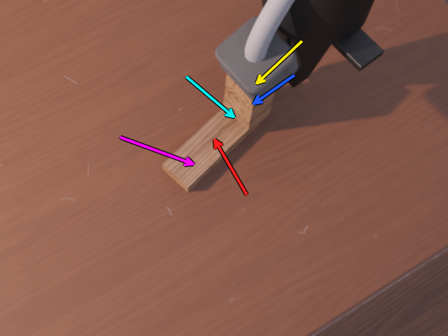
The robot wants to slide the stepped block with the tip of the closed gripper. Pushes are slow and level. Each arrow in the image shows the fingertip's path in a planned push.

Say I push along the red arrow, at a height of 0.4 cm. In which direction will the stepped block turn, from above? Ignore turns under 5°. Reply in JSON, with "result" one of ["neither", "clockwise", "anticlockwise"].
{"result": "clockwise"}
